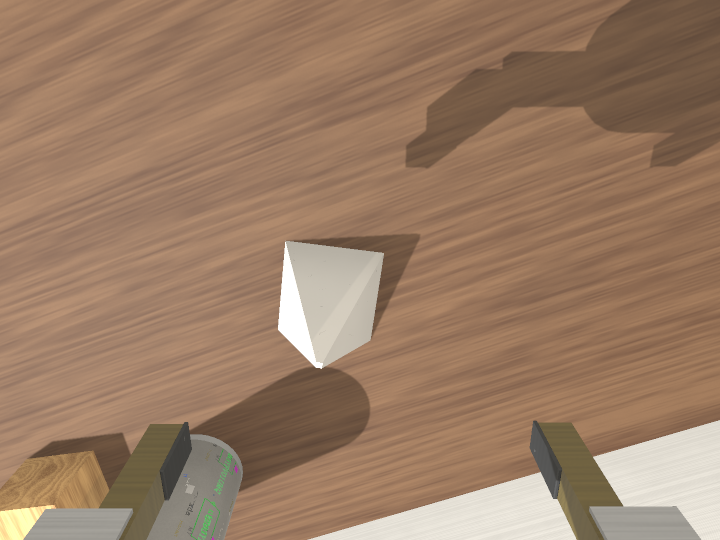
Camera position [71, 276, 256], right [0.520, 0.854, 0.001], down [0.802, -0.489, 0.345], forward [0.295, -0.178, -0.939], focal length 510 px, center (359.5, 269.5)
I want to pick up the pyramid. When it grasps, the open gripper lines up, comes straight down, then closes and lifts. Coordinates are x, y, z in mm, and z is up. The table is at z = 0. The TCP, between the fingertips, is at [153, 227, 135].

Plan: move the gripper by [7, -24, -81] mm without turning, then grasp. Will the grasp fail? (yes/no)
no

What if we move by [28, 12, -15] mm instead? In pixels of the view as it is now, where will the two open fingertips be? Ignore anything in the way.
[287, 451] and [587, 450]

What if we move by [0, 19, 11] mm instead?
[235, 430] and [610, 428]

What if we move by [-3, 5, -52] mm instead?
[239, 335] and [497, 334]

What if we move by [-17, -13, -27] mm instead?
[152, 363] and [448, 362]

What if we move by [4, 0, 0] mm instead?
[198, 444] and [536, 443]

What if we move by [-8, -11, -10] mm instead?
[155, 412] and [477, 410]

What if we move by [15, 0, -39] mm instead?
[247, 394] and [514, 393]
